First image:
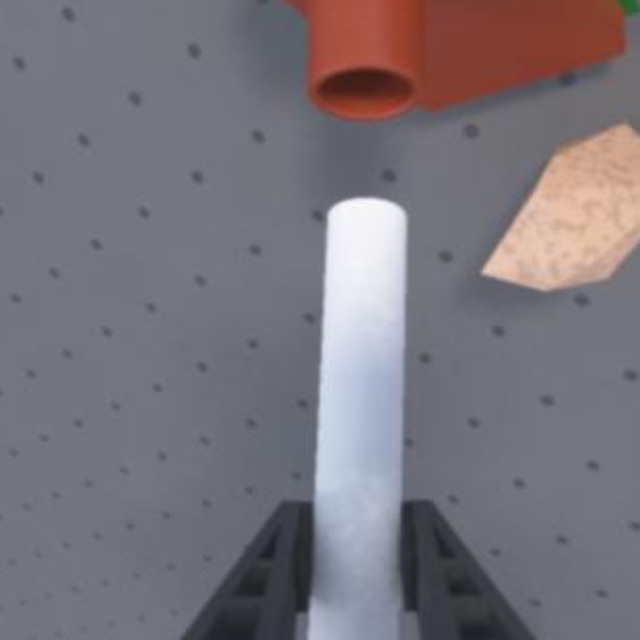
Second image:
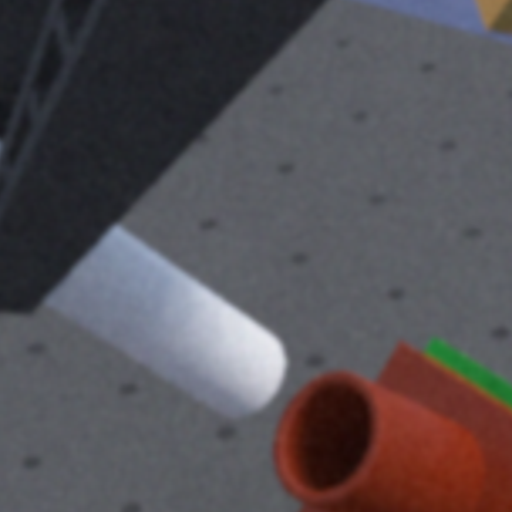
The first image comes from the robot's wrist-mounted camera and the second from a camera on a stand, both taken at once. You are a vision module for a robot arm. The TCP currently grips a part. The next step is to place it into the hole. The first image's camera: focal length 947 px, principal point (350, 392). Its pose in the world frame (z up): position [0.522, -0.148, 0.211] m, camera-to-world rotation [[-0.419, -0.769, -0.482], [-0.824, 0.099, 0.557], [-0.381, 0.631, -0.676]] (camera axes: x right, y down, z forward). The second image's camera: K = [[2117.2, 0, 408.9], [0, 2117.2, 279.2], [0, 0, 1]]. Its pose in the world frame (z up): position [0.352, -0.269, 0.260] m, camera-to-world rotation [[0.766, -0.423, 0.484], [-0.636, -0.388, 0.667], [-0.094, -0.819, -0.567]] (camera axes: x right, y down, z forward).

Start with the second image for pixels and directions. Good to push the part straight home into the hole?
No. Swing the part's tail end 6 degrees toward the bottom of the picture and 3 degrees further from the camera, pivoting on its tip. Shift the part 3.4 mm toward the bottom of the picture and 3.4 mm further from the camera. Then slide it straight in.
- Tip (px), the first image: (367, 218)
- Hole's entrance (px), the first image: (365, 95)
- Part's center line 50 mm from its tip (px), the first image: (357, 524)
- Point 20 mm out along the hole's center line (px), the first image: (365, 205)
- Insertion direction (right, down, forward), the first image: [0.00, -0.98, 0.18]
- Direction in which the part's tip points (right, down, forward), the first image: [0.04, -0.96, 0.29]
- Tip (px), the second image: (244, 373)
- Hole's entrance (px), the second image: (325, 436)
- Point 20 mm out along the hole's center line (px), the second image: (237, 397)
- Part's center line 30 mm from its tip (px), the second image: (112, 284)
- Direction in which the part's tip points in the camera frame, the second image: [0.49, 0.41, 0.77]
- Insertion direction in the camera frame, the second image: [0.58, 0.33, 0.74]
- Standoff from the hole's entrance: 24.0 mm
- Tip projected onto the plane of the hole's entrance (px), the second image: (351, 422)
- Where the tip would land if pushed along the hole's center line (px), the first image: (367, 81)
